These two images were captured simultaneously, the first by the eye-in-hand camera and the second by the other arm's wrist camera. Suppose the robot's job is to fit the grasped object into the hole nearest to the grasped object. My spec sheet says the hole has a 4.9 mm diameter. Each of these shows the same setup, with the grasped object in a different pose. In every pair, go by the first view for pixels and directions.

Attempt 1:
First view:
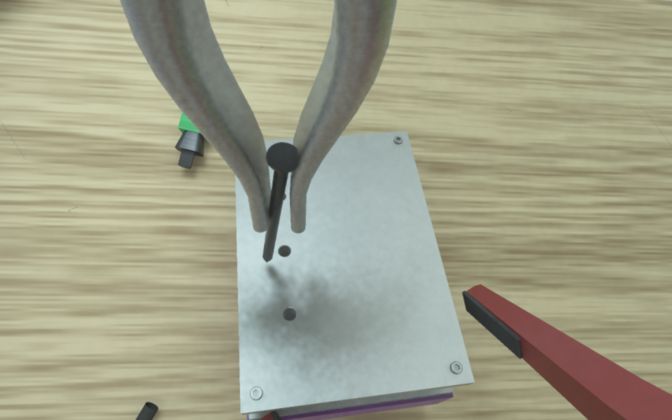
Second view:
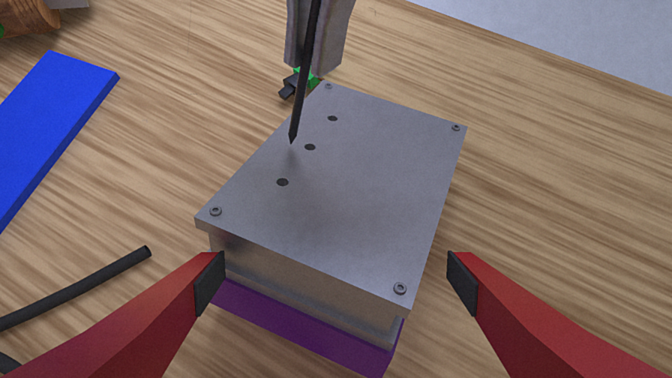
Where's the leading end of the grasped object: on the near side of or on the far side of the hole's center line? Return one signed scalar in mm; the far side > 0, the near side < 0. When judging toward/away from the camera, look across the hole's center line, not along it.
-4

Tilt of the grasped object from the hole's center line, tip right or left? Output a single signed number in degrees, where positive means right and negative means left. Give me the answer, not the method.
-7

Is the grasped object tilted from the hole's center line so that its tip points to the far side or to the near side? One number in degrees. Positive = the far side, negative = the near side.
3

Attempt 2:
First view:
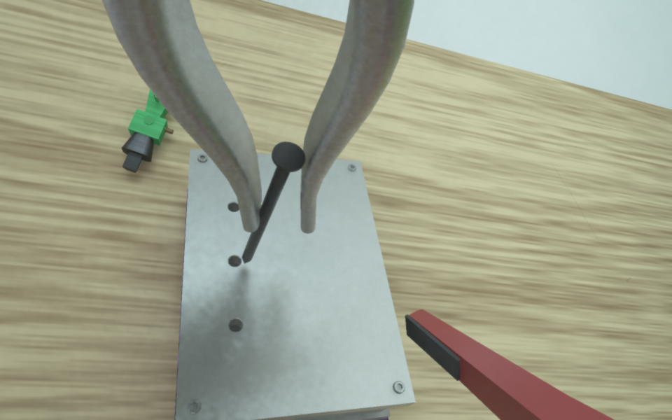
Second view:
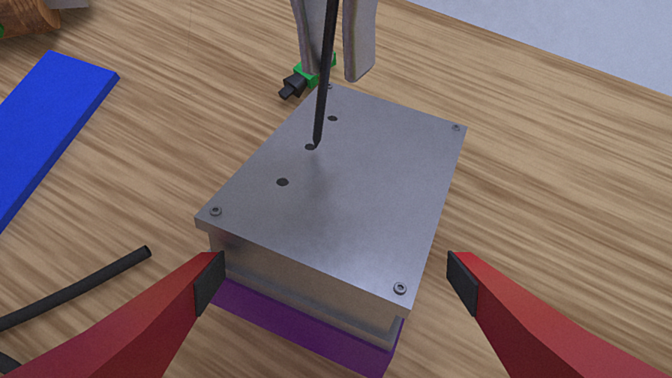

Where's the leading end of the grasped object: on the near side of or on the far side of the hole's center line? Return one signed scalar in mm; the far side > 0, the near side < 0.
-1

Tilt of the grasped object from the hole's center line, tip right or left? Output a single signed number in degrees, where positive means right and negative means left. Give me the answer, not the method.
-4

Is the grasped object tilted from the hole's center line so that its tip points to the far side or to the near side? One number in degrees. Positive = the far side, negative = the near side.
6

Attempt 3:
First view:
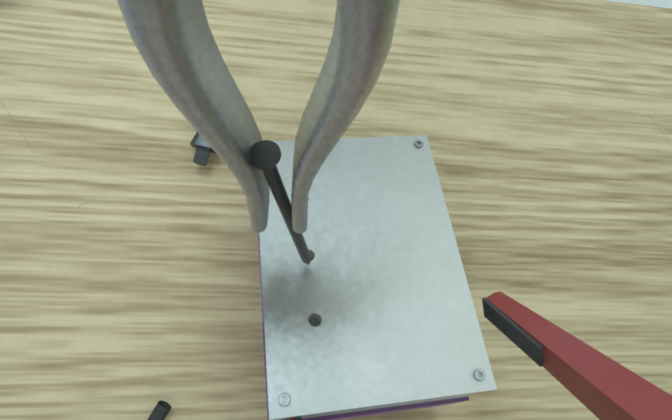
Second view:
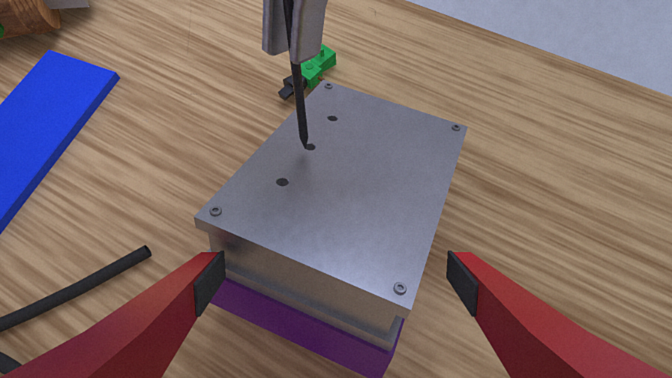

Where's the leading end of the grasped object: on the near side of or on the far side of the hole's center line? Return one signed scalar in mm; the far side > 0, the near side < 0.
-4

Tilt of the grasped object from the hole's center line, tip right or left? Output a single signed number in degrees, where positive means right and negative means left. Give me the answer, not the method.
12
